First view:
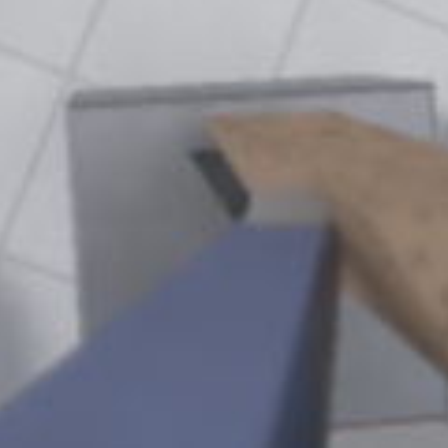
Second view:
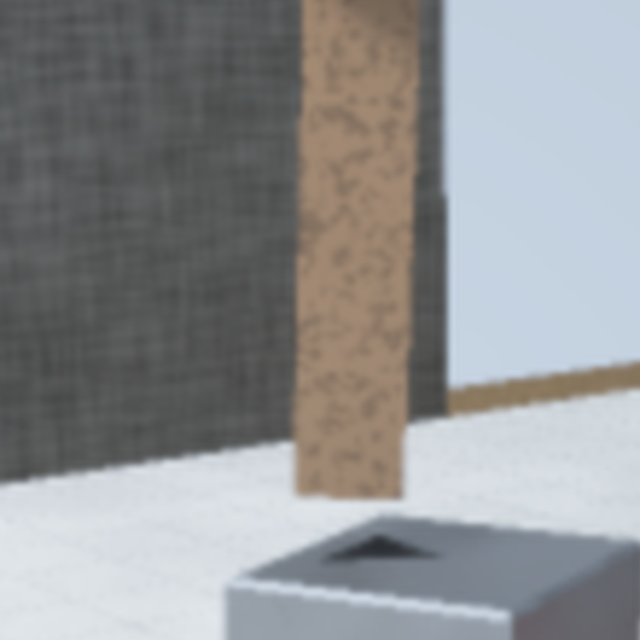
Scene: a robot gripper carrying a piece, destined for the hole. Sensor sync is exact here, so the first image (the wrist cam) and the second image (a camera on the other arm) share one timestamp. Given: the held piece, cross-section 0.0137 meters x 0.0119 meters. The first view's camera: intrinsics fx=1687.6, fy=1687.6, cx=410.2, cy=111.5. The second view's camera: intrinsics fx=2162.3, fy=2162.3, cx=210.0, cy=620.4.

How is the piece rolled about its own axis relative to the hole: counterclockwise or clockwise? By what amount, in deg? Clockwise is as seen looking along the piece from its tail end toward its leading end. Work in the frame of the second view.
Clockwise, 0.9 deg

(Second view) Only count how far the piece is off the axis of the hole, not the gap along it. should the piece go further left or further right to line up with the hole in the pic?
further right

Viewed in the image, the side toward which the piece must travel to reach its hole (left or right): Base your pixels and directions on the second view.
Right

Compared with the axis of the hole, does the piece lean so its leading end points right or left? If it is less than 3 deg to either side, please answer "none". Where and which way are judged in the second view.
none

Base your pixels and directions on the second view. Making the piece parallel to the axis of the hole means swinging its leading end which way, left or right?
Right

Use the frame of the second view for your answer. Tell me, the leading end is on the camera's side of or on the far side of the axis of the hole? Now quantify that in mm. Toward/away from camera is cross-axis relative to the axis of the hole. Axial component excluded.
Far side, 2.2 mm

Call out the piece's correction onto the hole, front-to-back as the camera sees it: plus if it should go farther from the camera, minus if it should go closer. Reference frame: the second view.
-2.2 mm

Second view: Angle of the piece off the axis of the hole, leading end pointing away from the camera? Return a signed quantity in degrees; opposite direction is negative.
-1.5

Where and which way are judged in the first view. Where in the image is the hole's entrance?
(263, 188)

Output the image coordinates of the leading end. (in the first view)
(267, 150)

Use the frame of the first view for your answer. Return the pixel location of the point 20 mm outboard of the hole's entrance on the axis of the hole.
(282, 205)

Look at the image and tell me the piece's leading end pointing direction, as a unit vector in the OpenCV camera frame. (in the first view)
[-0.22, -0.06, 0.97]

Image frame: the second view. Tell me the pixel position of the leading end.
(348, 493)

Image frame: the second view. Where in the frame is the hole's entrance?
(381, 550)

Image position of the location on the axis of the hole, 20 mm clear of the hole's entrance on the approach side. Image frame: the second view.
(379, 393)

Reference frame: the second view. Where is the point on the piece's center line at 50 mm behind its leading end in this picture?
(359, 85)

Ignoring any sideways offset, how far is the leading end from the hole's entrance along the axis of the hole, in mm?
7.0 mm

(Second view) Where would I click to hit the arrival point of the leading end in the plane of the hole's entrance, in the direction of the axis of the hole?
(348, 547)

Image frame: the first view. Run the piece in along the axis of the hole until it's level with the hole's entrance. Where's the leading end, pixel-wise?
(260, 146)

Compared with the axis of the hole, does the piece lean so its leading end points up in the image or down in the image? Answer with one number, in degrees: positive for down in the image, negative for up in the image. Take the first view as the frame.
-1.3

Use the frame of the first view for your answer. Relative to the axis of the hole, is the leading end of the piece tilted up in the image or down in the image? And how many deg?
Up, 1.3 deg
